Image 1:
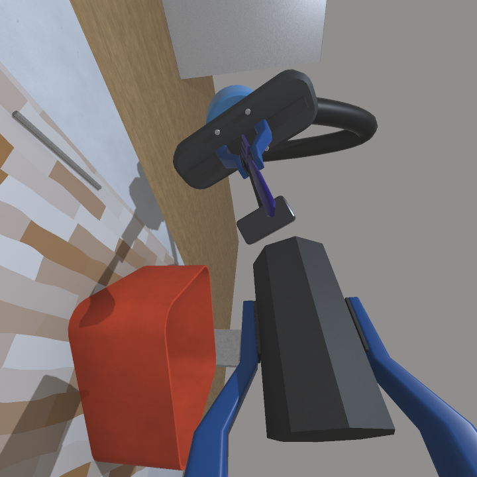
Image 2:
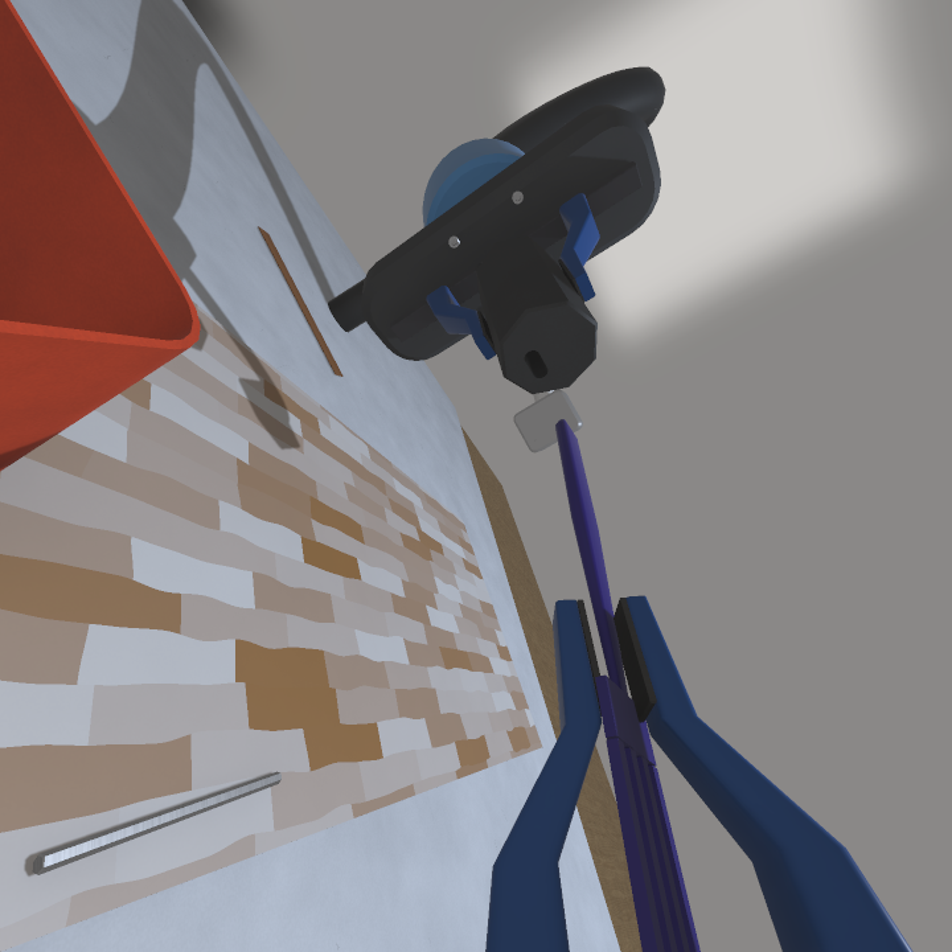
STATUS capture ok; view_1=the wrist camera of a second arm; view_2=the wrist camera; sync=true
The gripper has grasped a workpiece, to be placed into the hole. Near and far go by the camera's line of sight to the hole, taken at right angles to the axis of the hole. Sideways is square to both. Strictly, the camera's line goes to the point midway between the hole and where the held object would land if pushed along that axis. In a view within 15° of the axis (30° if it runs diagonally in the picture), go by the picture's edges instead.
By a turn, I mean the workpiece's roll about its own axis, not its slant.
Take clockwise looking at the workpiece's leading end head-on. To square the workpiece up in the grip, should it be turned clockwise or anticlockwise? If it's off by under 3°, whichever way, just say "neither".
anticlockwise
